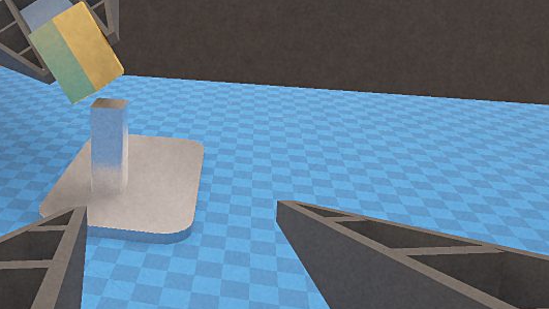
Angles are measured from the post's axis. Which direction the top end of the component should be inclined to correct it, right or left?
It should be inclined to the right.
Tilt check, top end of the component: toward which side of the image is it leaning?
Left
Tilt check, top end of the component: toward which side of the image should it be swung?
Right
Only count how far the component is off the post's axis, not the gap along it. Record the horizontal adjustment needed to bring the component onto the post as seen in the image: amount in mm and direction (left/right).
4 mm right
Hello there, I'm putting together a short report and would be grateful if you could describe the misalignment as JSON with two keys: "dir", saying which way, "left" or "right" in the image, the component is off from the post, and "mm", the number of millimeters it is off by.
{"dir": "left", "mm": 4}
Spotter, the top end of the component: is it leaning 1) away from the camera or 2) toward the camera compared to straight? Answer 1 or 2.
1
